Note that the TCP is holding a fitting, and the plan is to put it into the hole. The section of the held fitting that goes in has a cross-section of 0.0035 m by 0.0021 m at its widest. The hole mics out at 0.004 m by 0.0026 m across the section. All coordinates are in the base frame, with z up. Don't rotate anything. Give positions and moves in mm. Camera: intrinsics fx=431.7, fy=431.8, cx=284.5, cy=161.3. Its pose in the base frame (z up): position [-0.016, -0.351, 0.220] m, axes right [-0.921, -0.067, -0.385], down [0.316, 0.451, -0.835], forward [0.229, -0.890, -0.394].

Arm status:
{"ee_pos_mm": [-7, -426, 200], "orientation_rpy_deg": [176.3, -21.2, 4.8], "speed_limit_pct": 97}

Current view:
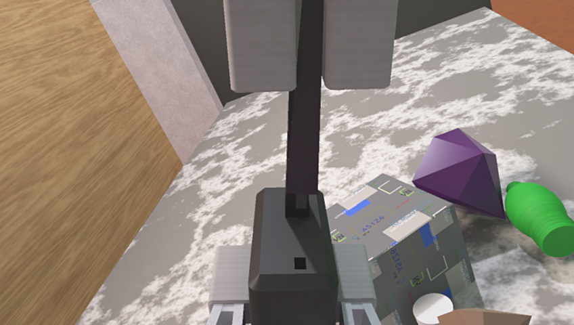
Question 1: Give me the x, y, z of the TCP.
[-7, -426, 200]
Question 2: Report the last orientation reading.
[176.3, -21.2, 4.8]
